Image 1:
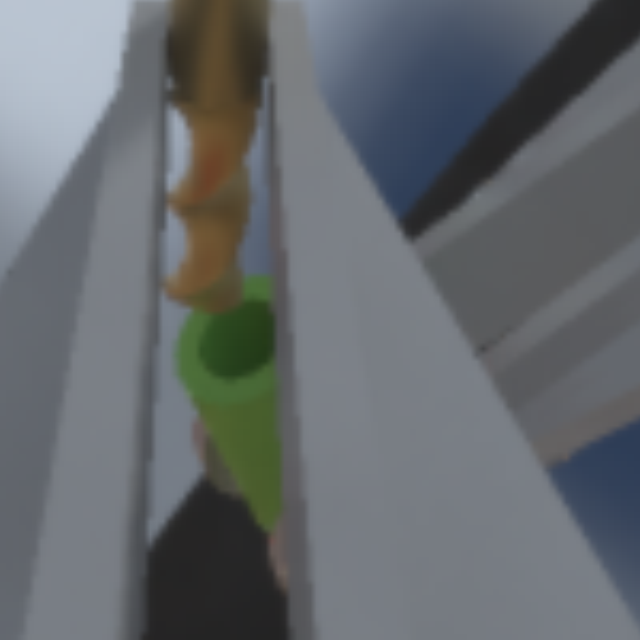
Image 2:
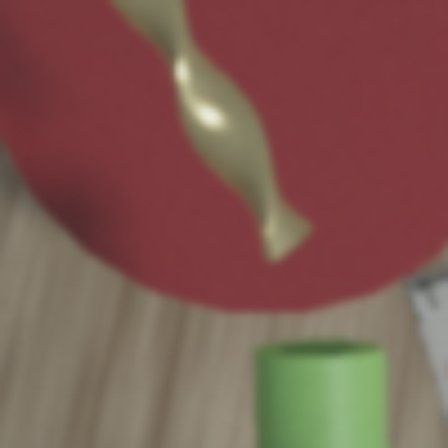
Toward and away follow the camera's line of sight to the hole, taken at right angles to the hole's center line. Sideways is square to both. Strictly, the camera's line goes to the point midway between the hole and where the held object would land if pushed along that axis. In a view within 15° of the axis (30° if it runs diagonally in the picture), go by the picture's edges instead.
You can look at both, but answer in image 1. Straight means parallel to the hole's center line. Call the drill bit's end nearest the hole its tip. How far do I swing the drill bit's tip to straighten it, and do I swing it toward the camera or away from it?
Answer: 27°, toward the camera
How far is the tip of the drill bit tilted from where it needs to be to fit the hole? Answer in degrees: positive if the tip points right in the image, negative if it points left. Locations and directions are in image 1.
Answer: -12°
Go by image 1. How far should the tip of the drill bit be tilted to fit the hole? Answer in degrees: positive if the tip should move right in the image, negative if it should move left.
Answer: +12°
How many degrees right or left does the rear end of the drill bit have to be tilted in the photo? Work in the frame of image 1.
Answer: 12° left.
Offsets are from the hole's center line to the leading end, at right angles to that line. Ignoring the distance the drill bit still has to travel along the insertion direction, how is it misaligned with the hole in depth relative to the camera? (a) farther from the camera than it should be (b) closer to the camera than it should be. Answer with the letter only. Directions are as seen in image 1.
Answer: b
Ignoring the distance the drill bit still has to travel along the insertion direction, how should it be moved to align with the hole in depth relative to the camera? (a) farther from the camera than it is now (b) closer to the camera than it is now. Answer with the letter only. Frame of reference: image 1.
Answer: a
